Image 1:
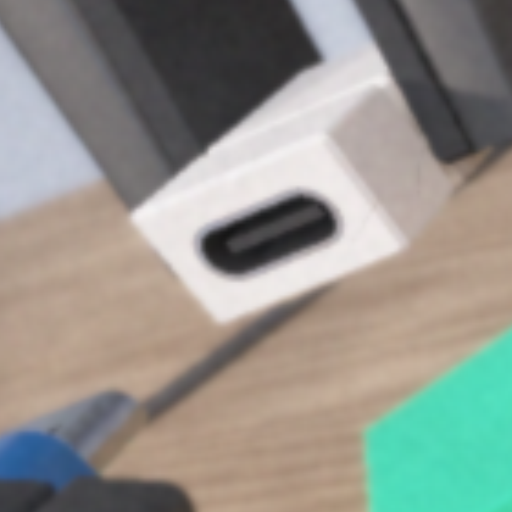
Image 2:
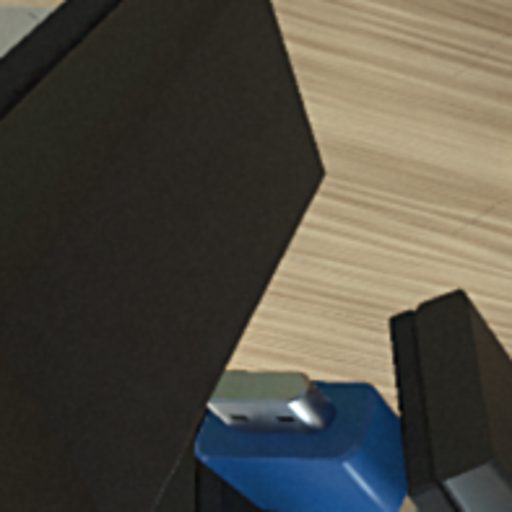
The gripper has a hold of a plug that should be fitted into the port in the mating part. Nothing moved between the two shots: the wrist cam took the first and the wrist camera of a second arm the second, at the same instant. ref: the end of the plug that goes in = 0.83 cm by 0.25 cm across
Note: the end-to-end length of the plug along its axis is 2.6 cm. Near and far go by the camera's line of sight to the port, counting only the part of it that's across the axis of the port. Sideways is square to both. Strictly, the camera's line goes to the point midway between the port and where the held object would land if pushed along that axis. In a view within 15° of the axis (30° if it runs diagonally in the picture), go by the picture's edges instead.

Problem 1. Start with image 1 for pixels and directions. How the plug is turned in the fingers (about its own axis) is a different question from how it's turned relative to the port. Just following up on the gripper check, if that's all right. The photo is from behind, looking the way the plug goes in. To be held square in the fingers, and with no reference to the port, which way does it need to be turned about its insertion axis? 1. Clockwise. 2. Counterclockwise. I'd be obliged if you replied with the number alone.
1
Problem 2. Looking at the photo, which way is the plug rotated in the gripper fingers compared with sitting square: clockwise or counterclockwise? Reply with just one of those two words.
counterclockwise
